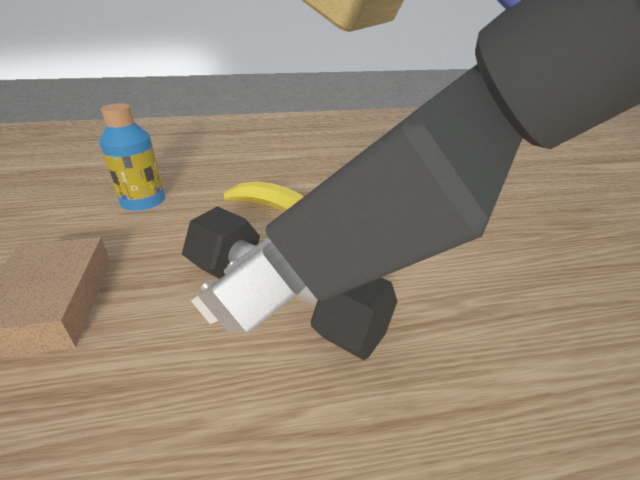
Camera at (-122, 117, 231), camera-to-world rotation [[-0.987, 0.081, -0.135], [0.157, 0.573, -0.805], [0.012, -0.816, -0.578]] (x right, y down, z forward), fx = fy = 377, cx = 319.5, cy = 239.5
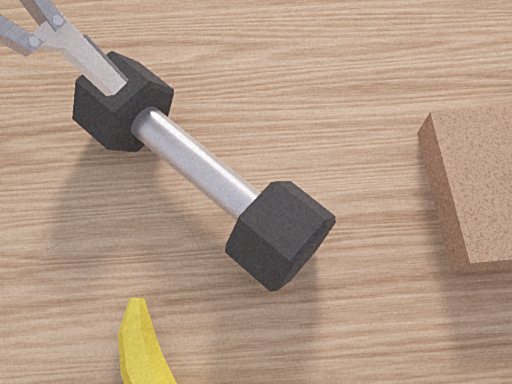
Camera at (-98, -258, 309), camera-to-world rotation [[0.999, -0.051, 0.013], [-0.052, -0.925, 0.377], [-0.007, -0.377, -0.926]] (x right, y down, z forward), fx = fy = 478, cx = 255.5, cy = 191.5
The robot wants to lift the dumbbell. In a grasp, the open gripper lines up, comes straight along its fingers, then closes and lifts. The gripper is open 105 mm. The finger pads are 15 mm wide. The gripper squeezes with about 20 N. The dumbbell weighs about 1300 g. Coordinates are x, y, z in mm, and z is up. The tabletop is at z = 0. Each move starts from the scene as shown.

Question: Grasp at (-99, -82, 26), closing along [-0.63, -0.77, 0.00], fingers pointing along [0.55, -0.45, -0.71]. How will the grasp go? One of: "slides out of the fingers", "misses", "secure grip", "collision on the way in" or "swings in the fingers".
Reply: collision on the way in

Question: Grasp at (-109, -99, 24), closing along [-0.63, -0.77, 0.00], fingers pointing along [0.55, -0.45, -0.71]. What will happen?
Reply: It's held firmly, and lifts cleanly.

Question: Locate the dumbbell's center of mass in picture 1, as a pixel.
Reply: (281, 274)

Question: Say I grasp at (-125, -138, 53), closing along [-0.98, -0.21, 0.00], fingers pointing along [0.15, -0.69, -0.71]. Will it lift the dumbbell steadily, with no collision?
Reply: No.

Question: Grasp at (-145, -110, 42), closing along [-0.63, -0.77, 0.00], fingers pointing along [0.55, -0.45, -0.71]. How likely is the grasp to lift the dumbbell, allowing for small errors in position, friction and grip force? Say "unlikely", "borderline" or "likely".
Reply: unlikely

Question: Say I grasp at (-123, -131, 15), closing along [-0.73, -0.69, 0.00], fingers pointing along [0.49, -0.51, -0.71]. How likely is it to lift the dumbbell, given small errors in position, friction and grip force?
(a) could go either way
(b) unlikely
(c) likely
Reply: c
